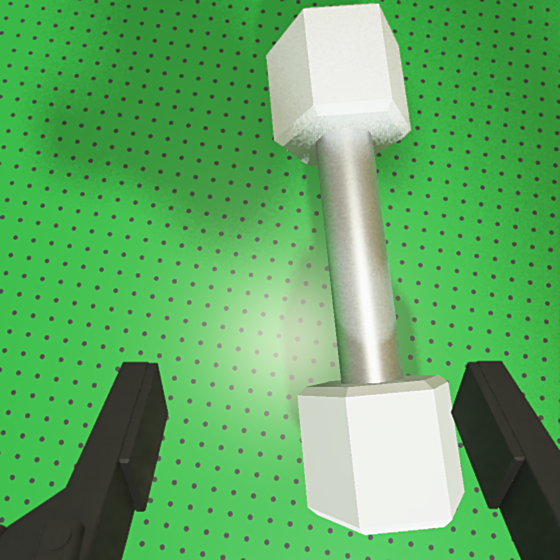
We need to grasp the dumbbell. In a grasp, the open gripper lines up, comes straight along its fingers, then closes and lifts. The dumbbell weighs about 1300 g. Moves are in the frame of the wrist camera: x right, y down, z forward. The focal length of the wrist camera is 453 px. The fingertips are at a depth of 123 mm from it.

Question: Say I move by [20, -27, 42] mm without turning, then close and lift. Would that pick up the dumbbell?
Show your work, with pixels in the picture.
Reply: Open fingertips: [249, 286] and [469, 285]
Their height above the table: 43 mm
Way in: clear.
The fingers overlap it by 3 mm from their tips.
They meet a corner or a slope.
That's too steep for friction to hold.
Answer: No.

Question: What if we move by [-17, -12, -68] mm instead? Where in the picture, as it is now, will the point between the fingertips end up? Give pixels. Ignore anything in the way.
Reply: [209, 423]
